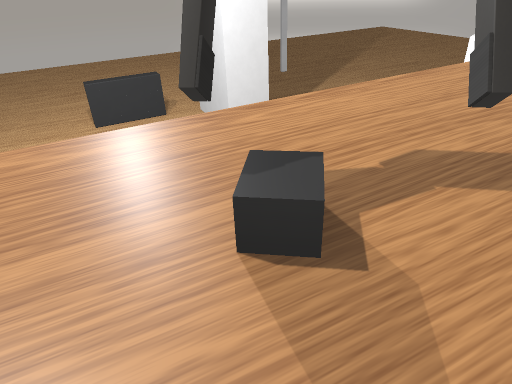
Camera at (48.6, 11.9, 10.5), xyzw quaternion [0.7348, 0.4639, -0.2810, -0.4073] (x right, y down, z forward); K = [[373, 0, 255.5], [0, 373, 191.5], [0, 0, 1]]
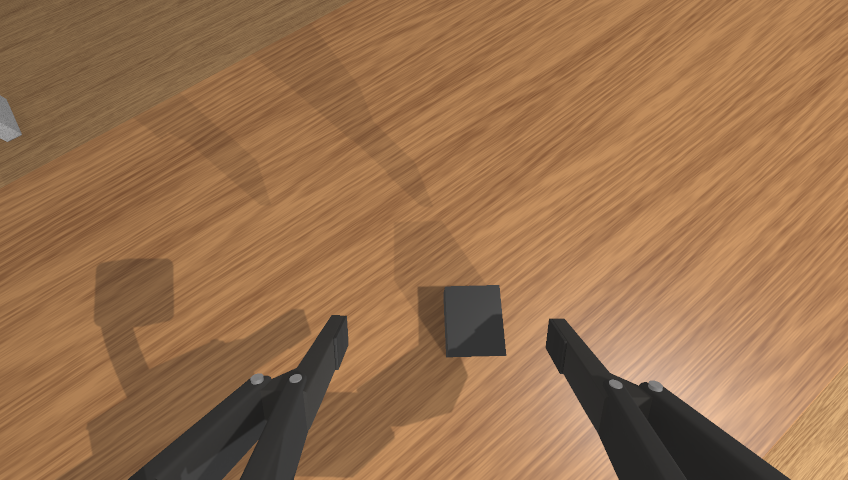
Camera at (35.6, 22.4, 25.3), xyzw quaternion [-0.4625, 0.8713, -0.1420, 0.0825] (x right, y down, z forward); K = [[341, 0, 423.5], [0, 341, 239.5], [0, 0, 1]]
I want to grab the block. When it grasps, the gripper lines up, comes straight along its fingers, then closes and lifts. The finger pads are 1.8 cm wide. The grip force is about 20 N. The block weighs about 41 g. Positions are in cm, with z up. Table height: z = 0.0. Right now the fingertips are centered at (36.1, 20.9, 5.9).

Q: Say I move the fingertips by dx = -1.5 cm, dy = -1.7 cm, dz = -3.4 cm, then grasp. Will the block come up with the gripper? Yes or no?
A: Yes
